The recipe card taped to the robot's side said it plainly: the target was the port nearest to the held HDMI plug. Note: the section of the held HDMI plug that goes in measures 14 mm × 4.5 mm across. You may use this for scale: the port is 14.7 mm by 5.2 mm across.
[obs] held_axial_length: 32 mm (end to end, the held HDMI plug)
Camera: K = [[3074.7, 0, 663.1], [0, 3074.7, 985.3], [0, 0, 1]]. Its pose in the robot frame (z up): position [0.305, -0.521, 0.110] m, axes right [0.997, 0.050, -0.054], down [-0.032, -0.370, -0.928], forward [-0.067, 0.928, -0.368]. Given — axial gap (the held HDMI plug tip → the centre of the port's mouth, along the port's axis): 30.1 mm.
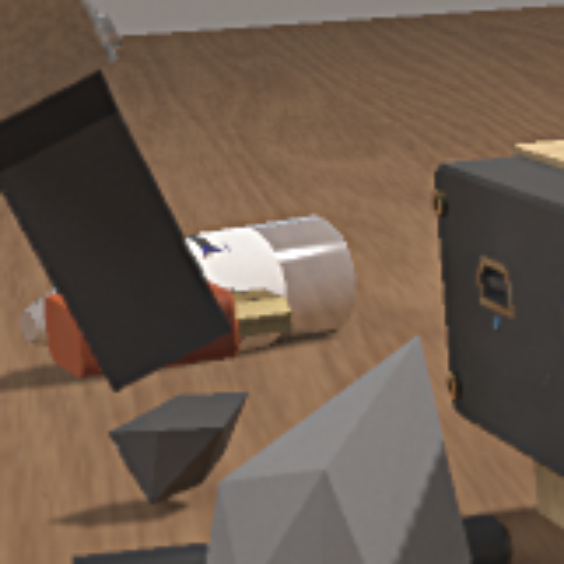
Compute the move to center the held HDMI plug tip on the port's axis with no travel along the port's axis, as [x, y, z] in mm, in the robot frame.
[4.4, -10.5, 1.5]
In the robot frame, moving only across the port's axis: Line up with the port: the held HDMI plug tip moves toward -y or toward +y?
-y
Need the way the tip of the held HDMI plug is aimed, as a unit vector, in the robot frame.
[0.89, 0.47, 0.01]
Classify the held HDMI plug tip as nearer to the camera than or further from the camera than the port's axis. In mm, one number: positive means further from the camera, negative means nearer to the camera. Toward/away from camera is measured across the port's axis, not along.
11
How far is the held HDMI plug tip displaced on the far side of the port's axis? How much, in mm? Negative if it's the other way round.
11
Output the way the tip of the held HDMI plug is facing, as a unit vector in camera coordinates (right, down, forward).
[0.91, -0.21, 0.37]
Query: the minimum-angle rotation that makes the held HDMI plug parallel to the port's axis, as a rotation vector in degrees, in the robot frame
[0, 0, -5]
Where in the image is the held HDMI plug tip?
[277, 307]
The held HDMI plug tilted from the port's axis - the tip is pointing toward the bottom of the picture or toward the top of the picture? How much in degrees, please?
up, 1.3°
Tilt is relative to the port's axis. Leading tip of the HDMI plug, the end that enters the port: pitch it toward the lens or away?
Toward the lens
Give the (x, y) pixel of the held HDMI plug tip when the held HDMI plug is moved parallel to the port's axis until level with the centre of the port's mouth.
[474, 286]
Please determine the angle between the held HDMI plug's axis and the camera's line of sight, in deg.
73.0°
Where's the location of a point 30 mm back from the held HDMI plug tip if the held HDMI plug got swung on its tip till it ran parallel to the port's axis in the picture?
[73, 330]
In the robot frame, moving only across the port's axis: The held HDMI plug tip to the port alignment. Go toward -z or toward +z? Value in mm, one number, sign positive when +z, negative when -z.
1
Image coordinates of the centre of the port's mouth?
[495, 286]
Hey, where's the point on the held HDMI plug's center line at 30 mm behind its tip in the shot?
[78, 334]
